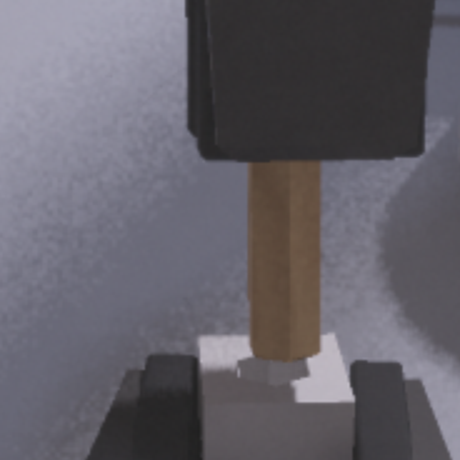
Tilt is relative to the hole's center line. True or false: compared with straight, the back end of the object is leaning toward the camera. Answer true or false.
false
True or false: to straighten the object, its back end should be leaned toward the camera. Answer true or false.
true
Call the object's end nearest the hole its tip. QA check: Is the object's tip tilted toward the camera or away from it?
The tip is tilted 8° toward the camera.
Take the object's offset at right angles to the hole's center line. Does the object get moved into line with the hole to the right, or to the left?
left
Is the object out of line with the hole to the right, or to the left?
right
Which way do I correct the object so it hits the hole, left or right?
left
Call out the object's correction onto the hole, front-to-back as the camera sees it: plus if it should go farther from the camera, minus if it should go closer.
+4.4 mm
